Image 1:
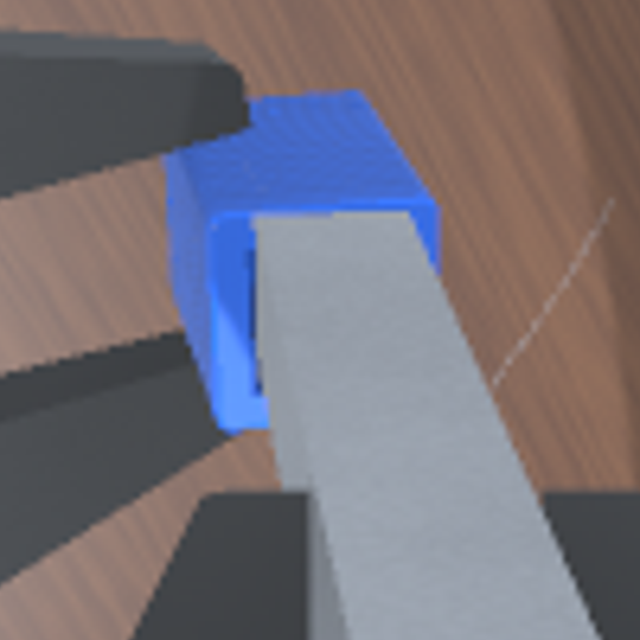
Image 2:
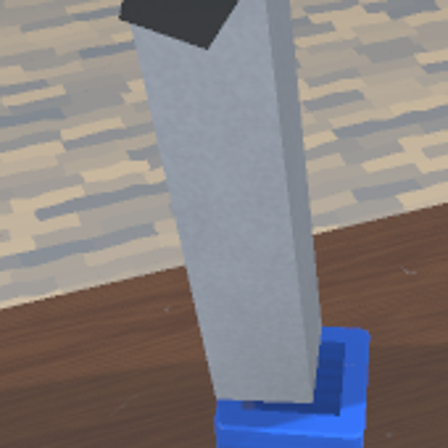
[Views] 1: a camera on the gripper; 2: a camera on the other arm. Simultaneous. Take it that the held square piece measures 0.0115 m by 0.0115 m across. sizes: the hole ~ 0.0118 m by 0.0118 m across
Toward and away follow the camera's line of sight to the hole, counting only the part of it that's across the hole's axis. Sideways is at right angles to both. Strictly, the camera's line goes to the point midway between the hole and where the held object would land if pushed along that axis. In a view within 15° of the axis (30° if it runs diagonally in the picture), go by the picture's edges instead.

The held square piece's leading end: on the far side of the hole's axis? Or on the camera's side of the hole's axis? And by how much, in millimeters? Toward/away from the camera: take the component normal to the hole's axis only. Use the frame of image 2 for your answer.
0.5 mm to the far side

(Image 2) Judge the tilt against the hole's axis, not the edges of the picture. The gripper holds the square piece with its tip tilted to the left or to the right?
The tip is tilted to the right.

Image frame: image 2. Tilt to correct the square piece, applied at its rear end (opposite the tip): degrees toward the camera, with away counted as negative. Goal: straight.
-4°

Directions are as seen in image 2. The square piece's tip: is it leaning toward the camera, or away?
away

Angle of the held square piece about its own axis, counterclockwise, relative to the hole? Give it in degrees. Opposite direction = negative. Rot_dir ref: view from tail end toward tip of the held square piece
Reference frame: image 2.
-1

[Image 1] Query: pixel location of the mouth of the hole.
[327, 316]

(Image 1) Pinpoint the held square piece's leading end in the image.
[331, 285]

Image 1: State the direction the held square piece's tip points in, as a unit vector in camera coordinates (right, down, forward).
[-0.07, -0.28, 0.96]

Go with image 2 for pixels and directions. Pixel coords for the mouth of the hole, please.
[294, 375]

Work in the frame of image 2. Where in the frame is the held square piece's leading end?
[270, 364]

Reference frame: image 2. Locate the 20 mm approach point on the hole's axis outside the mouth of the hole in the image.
[295, 254]

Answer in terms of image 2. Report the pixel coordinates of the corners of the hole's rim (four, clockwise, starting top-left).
[251, 336], [345, 342], [340, 416], [240, 409]

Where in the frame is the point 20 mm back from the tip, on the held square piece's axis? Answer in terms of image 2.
[252, 252]

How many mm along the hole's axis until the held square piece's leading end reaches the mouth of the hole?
1.4 mm

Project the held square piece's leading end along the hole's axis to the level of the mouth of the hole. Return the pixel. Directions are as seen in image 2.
[270, 372]

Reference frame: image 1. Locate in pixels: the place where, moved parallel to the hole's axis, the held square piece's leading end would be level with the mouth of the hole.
[328, 279]

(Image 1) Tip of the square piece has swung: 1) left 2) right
2

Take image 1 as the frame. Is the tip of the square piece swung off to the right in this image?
Yes.
